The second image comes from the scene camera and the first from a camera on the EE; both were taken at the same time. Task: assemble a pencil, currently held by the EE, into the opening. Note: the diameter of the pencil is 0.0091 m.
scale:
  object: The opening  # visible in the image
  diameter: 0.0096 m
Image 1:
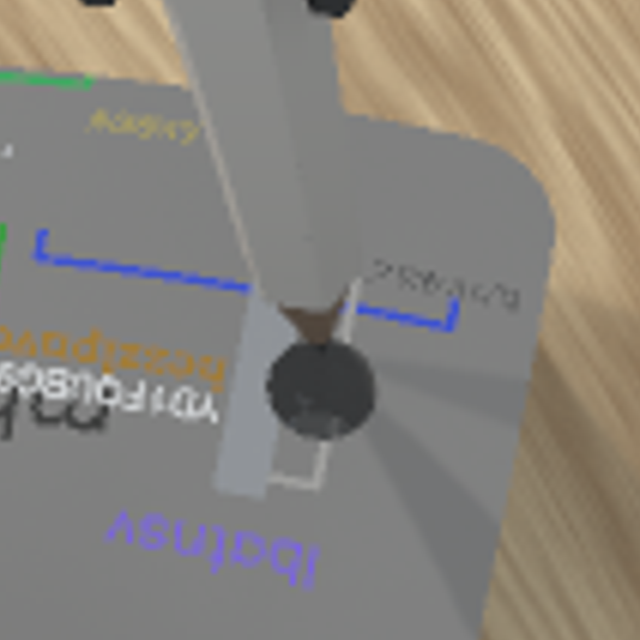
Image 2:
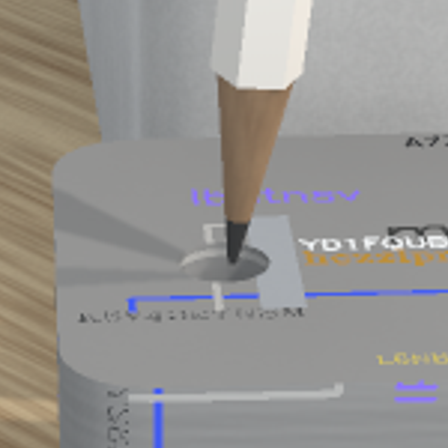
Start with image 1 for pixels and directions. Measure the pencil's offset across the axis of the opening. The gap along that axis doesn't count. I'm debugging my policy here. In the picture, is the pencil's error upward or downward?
Upward
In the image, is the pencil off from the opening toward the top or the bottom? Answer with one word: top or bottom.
top
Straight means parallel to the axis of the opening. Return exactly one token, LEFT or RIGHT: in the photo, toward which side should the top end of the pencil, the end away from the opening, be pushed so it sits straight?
RIGHT
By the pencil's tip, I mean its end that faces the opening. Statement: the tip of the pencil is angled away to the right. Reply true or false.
true
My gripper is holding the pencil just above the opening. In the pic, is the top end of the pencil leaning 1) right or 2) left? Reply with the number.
2
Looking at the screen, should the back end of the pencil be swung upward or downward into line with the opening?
downward
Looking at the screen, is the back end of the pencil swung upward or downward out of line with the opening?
upward
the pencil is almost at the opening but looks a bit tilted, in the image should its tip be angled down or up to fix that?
its tip should be angled up.
